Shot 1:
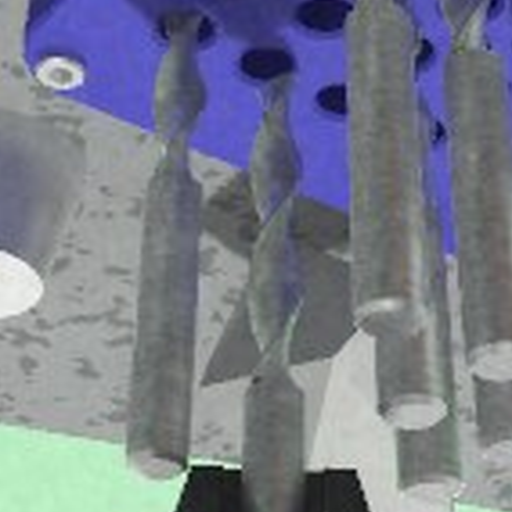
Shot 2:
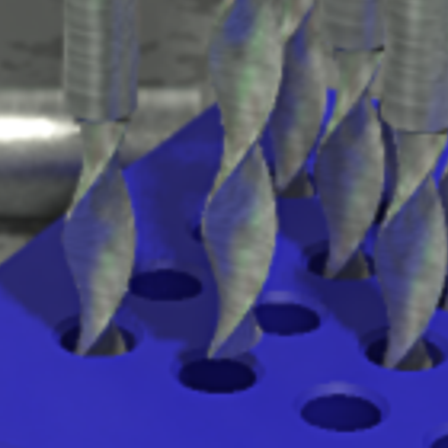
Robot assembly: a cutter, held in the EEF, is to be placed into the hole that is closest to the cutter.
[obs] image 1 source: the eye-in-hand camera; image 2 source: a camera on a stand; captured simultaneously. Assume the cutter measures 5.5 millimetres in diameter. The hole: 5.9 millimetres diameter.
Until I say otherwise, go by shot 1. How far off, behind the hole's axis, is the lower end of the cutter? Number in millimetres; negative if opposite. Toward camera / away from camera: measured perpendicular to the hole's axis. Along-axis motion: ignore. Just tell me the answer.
0
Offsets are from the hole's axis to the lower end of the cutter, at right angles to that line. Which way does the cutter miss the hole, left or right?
right
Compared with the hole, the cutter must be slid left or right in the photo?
Left
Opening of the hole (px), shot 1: (266, 68)
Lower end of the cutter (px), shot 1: (277, 84)
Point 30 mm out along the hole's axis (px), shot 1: (261, 321)
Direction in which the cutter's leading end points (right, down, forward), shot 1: [0.03, -0.74, 0.68]
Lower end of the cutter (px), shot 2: (234, 344)
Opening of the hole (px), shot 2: (217, 370)
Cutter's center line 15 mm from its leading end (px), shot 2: (240, 164)
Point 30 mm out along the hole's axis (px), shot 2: (228, 1)
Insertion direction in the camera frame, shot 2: [0.03, 0.87, 0.49]
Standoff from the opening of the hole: 2 mm
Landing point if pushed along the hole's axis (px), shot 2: (233, 369)
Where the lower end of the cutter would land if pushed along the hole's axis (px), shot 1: (278, 68)
